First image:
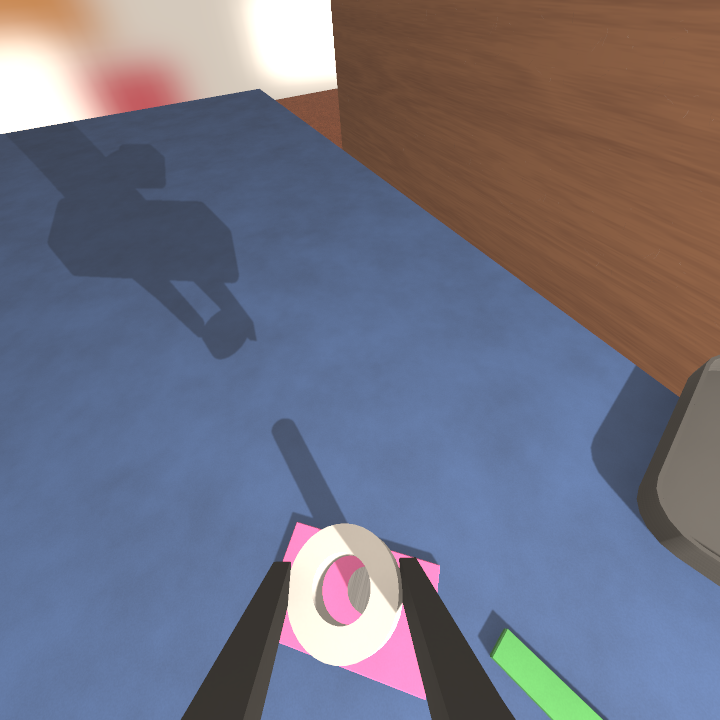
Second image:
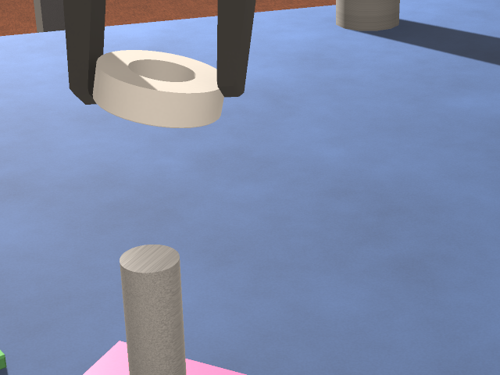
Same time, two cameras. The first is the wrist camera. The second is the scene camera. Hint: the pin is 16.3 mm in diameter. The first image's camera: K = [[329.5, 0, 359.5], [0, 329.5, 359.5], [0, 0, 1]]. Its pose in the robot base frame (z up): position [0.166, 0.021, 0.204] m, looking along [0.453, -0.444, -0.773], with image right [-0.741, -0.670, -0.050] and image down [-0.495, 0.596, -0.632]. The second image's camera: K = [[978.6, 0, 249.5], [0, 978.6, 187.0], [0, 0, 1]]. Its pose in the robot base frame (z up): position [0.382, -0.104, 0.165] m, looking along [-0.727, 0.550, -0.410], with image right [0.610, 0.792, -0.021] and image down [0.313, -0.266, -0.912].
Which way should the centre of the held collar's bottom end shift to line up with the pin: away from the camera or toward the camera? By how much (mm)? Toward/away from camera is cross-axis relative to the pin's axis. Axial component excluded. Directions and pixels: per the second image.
toward, 2 mm
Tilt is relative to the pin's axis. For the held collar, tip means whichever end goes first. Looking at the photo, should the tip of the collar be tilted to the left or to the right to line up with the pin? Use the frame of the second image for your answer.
To the right.
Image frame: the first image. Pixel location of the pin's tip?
(367, 589)
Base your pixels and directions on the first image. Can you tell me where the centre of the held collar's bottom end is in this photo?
(349, 588)
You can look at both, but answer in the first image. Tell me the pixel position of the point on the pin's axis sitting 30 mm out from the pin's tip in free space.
(364, 581)
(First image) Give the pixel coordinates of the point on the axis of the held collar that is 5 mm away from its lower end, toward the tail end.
(344, 587)
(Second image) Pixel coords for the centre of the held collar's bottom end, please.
(157, 104)
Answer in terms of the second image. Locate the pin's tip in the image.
(149, 258)
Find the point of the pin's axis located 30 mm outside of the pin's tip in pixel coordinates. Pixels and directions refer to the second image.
(142, 155)
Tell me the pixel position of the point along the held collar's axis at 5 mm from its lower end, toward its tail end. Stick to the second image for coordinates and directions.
(160, 85)
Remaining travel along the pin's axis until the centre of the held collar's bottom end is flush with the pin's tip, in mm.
43 mm
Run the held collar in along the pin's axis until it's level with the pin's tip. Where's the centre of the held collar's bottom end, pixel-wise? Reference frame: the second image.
(166, 253)
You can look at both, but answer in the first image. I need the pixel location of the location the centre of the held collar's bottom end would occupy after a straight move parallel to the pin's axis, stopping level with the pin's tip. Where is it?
(357, 598)
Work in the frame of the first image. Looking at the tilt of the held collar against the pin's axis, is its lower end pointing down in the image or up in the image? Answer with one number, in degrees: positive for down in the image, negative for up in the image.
-3
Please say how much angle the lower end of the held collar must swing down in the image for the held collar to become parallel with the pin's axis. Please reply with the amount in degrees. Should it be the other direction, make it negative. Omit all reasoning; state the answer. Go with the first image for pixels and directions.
3
